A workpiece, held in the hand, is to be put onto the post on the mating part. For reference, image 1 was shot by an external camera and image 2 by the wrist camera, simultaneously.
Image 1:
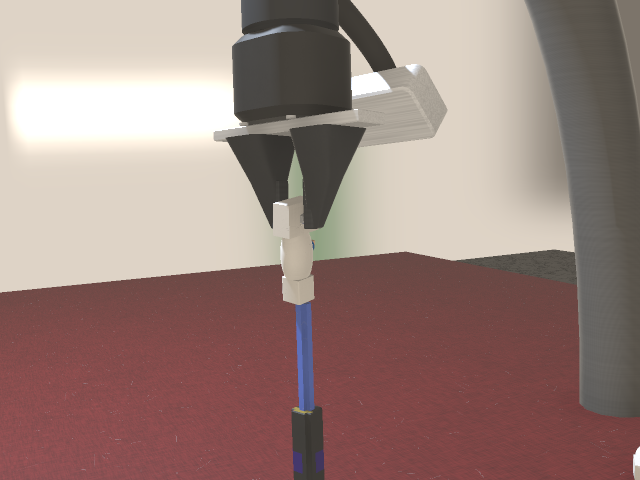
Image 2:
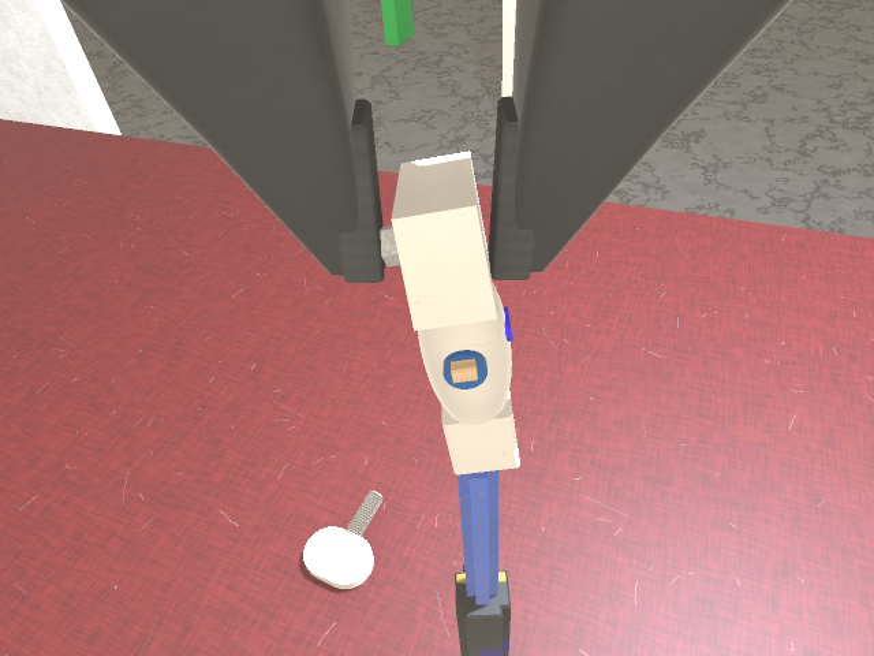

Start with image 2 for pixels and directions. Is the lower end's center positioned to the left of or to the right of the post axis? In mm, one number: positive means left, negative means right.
-1.7

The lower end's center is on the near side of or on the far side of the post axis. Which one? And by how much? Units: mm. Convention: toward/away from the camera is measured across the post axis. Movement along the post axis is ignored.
far side, 1.7 mm

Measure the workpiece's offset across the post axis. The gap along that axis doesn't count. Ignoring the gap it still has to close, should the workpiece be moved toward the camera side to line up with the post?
Yes

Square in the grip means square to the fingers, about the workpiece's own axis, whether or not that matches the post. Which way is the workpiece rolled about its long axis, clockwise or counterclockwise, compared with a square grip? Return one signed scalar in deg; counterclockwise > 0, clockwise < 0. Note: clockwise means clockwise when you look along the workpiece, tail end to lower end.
-1

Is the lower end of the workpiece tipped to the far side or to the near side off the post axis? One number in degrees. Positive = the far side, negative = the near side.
-7

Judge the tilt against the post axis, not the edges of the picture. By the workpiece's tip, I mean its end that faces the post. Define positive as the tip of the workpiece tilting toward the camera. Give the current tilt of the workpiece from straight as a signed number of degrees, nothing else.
7

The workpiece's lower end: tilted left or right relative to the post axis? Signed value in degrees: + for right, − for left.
7

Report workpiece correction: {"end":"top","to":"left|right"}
{"end":"top","to":"right"}
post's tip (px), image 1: (303,302)
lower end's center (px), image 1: (298,299)
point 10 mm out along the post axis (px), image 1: (302,285)
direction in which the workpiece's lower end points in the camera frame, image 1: [0.03, 0.96, 0.29]
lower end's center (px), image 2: (485,447)
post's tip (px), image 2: (477,460)
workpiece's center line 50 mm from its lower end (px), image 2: (441,221)
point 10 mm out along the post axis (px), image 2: (476,429)
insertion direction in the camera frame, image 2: [0.07, 0.73, 0.68]
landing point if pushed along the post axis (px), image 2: (485,452)
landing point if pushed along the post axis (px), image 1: (298,303)
